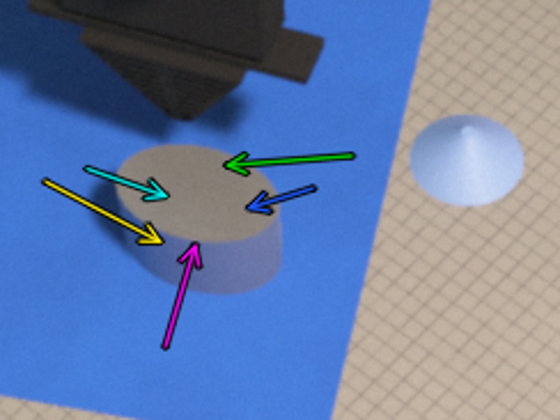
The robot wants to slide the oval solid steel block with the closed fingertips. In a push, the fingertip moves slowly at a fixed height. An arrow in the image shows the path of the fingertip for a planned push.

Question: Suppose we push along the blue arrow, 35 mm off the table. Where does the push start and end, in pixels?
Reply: From [313, 188] to [249, 207]

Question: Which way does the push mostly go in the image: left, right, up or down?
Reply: left

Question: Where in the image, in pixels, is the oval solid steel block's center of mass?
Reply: [200, 219]

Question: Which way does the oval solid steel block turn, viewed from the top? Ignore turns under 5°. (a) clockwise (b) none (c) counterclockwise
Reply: a
